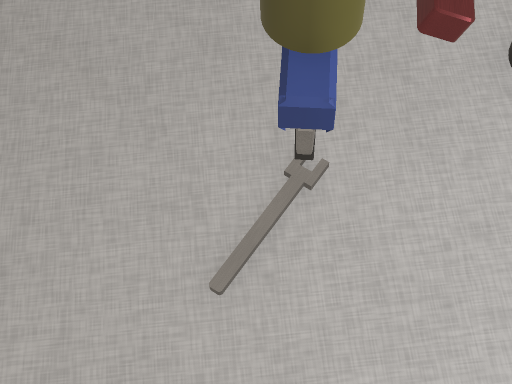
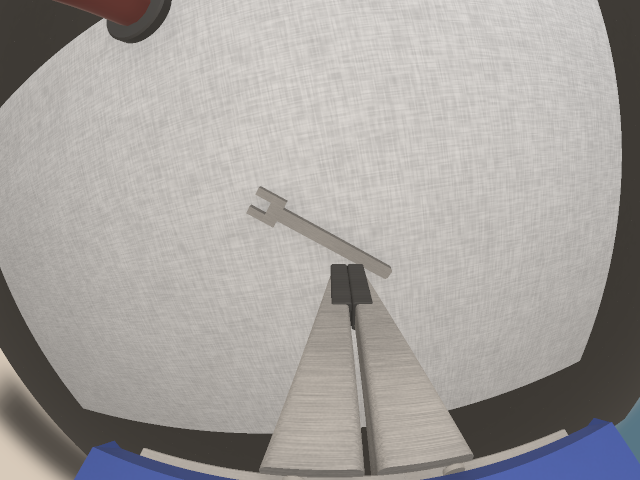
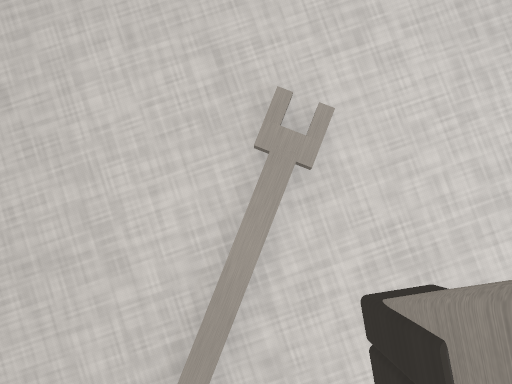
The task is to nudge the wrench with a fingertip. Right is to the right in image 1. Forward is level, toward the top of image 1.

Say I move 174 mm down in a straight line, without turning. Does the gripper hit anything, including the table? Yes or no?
Yes
